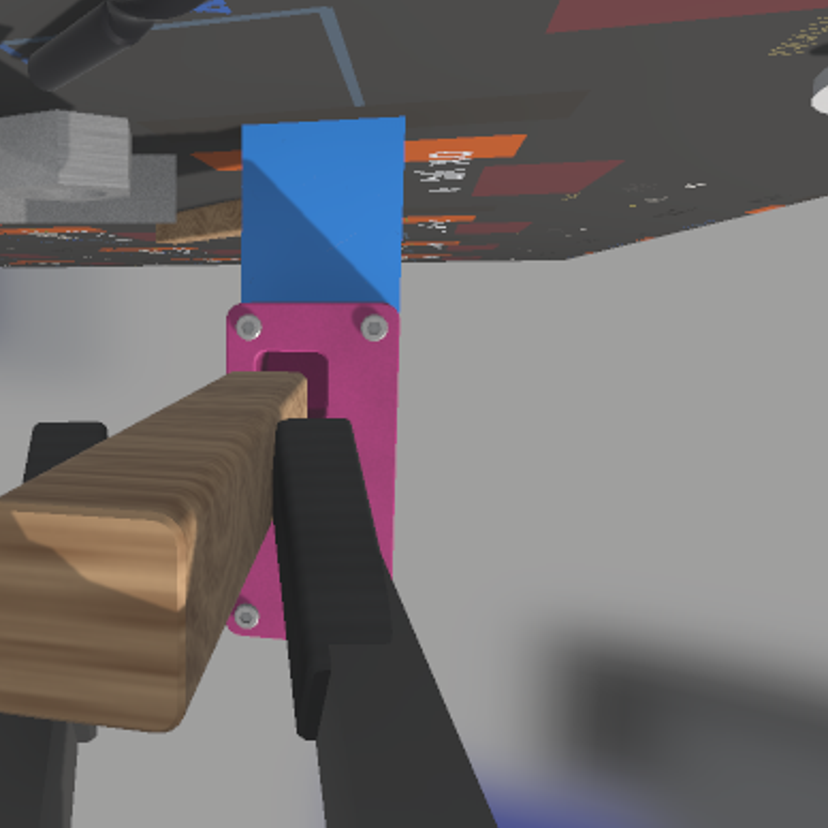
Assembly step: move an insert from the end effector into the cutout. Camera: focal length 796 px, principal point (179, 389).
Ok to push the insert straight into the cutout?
Yes. It's lined up and straight, so guide it straight in.
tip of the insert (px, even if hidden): (265, 412)
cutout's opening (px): (290, 387)
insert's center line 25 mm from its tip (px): (243, 436)
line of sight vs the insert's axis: 11°
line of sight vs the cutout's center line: 9°
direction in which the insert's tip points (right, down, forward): [0.24, -0.12, 0.96]
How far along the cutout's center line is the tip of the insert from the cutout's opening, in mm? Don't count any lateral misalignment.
Can't tell exactly from nearly end-on: probably 39 to 58 mm. A look from the side would help.
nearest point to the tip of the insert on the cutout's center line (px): (266, 412)
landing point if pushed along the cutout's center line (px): (289, 386)
